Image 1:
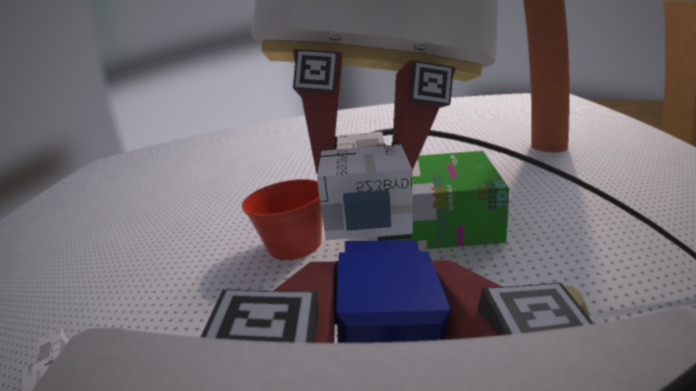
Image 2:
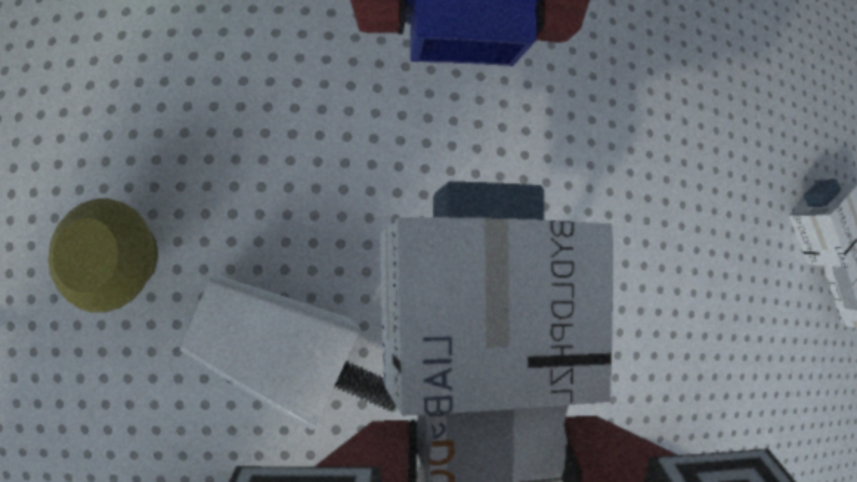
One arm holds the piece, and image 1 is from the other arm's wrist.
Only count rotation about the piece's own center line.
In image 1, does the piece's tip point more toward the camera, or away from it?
toward
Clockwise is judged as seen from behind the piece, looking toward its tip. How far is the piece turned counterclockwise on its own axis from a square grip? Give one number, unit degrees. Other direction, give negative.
-10.4
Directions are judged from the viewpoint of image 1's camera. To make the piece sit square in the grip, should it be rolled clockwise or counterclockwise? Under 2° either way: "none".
clockwise
